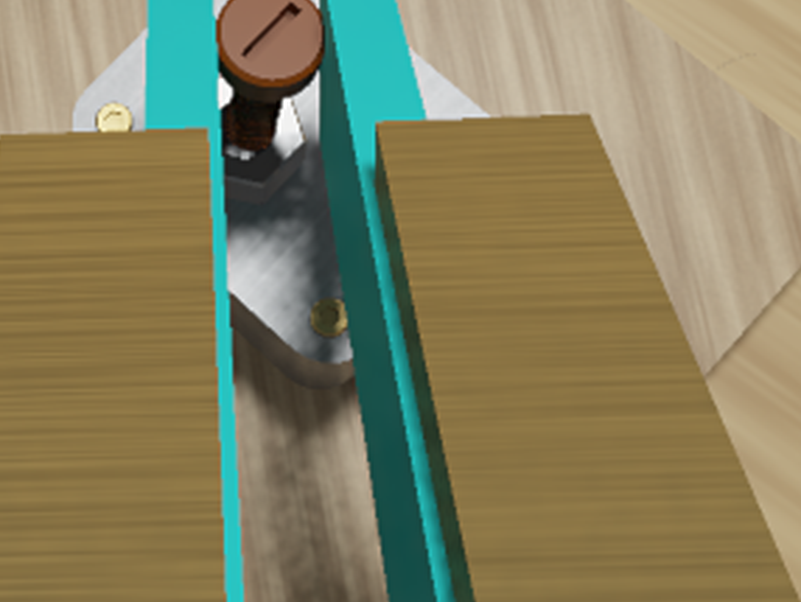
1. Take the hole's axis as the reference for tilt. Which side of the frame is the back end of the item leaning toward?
Right

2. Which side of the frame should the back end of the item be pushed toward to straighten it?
Left

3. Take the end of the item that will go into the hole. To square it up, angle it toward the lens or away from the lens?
Away from the lens

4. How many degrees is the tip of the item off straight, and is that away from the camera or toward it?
5°, toward the camera

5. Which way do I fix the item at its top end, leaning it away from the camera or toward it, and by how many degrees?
Toward the camera, 5°

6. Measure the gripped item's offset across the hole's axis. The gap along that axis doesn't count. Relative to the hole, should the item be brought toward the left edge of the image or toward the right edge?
It should be brought toward the left edge.

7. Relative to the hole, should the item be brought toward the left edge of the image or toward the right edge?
It should be brought toward the left edge.
